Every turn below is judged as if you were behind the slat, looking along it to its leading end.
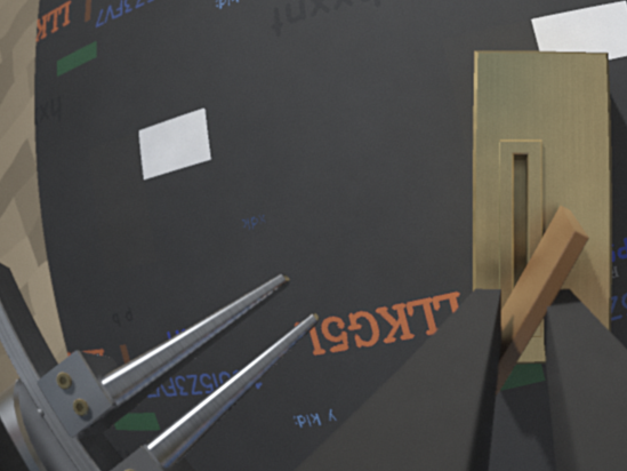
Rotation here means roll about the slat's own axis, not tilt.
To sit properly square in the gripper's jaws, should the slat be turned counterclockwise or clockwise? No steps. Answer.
Counterclockwise
